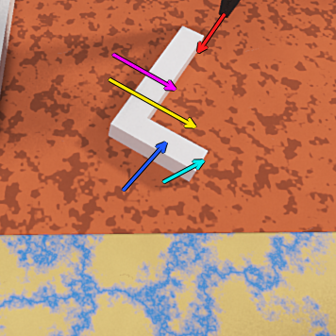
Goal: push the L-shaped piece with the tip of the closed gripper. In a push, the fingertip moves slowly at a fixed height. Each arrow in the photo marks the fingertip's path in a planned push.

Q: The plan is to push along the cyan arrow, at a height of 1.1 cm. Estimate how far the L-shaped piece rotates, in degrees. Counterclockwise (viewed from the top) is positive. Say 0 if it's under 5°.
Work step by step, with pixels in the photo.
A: The push goes from (164, 181) to (202, 161).
In the photo, it goes mostly right.
The center of mass is at (160, 102).
The push's line passes below the center of mass.
Pushing right, below the center of mass, turns it counterclockwise.
Answer: 13
